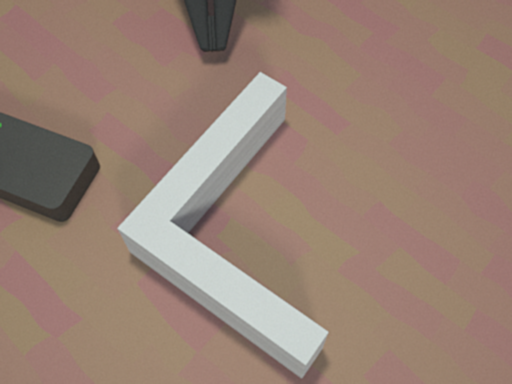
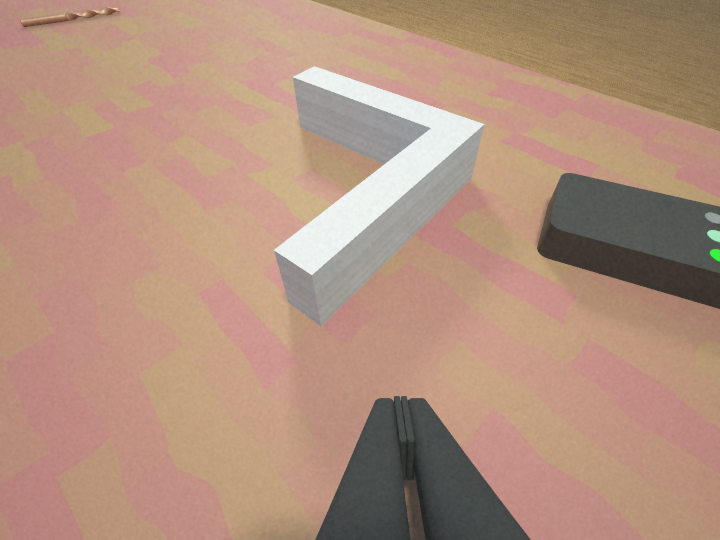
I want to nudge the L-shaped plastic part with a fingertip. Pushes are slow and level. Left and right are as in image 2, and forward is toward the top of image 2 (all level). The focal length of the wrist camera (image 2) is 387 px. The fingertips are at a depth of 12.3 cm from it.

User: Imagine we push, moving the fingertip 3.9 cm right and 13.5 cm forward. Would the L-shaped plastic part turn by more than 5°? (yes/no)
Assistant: yes

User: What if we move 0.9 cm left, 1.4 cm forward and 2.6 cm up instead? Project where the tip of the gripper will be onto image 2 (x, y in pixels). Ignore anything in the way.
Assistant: (372, 334)

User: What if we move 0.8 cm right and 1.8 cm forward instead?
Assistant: (419, 361)
